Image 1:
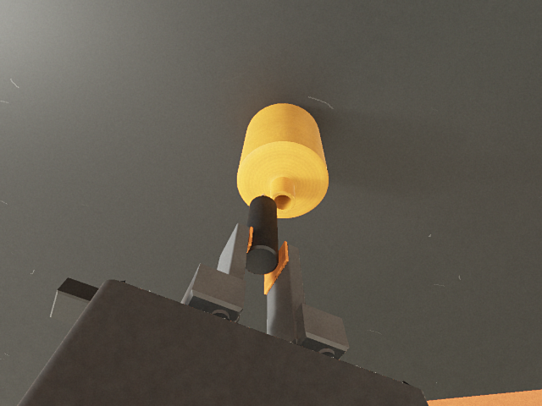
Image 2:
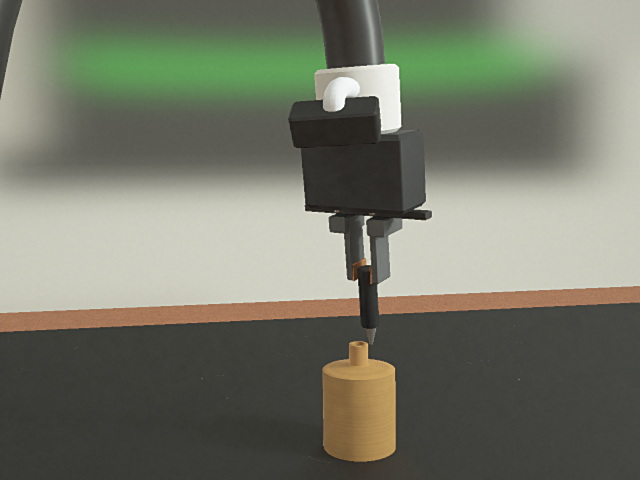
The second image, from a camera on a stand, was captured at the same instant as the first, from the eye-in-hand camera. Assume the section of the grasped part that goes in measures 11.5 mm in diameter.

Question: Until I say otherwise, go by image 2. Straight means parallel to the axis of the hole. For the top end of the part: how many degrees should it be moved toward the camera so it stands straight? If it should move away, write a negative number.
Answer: -10.0°
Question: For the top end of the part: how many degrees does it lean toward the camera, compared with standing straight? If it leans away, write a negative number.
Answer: +10.0°
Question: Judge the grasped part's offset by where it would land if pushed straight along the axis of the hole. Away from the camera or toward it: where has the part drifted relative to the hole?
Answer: Toward it
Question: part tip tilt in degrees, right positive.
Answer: 2.8
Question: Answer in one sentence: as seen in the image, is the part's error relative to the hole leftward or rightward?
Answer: Its error is rightward.
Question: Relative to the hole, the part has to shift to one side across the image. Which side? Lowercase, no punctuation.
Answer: left
